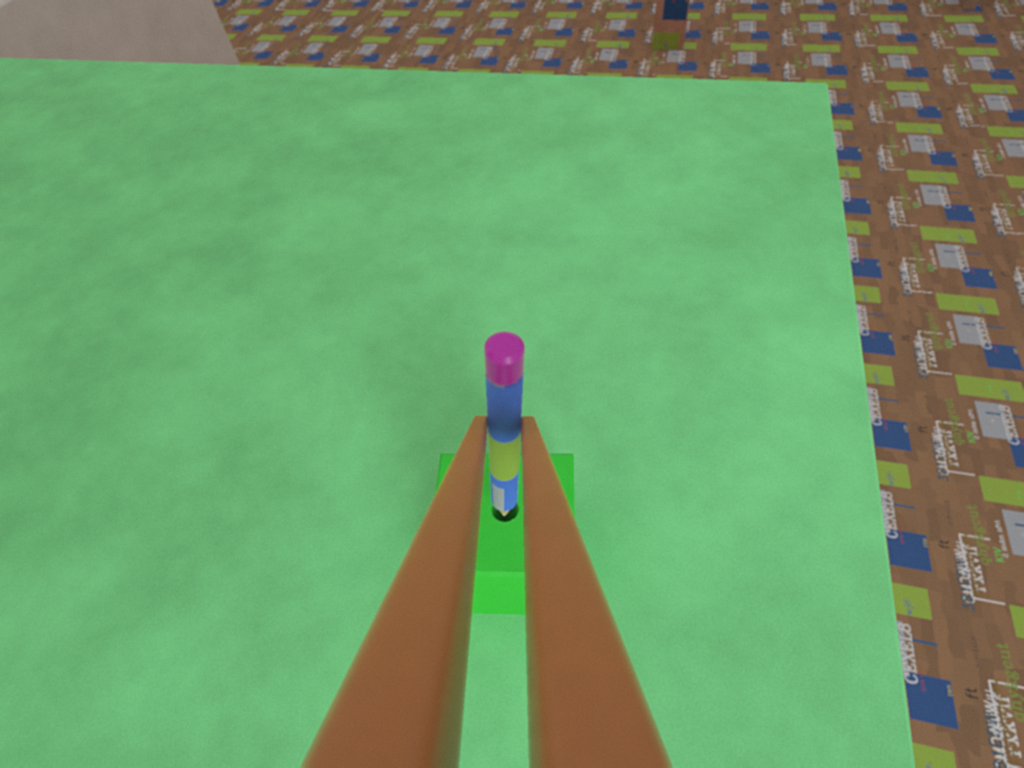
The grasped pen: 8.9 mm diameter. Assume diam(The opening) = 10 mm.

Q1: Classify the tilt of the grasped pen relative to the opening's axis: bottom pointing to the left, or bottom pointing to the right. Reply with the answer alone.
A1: Left
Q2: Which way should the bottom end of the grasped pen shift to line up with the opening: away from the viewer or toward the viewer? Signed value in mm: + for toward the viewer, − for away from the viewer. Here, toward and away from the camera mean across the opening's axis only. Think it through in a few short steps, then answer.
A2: Bottom at [504, 514], opening at [505, 508]
Gap along the axis ≈ 3.3 mm
Pushed straight in, it lands at [505, 518]
Its miss has a component of 9.4 px toward the viewer
Scale that way ≈ 2.54 px/mm
Offset = 9.4 / 2.54 = 3.7 mm
=> -3.7
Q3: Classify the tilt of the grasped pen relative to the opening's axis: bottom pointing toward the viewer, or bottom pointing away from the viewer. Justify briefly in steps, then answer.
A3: Bottom at [504, 514]
50 mm back along its center line: [504, 452]
If it were straight, that would be at [488, 443]
The difference has a component of 12.4 px toward the viewer
At about 2.98 px/mm, that's 12.4 / 2.98 = 4.2 mm
Its back end leans asin(4.2 / 50) = 5° that way, so its bottom points away from the viewer
=> Away
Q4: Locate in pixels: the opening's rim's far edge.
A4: [502, 496]
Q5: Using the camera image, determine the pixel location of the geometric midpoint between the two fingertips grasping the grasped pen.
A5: [504, 424]
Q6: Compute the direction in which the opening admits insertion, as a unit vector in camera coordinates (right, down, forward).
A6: [0.09, 0.59, 0.80]
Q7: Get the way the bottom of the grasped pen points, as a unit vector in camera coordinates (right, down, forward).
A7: [0.00, 0.53, 0.84]
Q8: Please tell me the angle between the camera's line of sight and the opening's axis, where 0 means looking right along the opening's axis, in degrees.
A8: 25°
